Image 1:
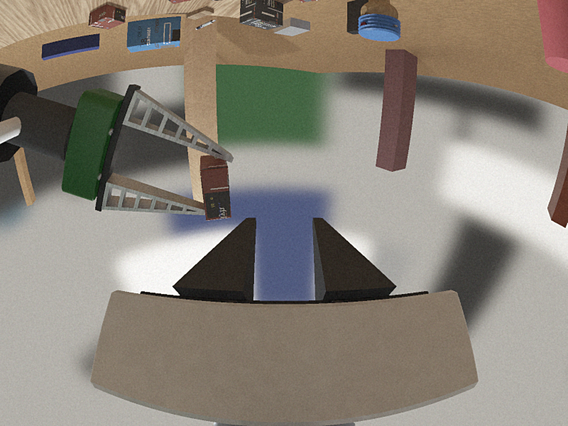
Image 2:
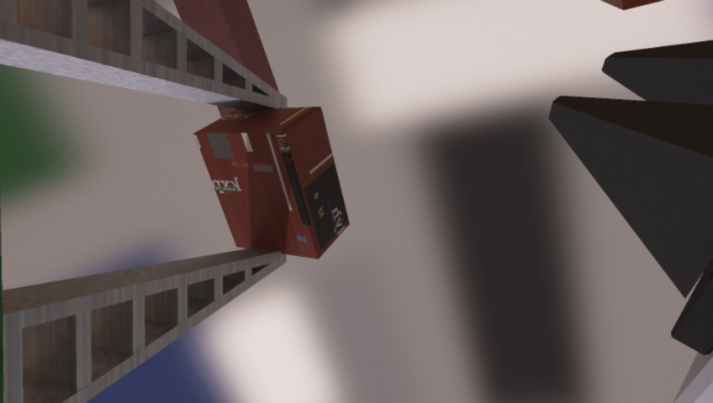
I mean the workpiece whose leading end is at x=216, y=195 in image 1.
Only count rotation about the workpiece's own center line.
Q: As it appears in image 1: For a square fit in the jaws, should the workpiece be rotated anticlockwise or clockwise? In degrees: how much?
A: 28° clockwise

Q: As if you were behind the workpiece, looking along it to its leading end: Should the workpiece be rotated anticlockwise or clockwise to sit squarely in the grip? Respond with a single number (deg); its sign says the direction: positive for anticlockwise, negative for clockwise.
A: 28
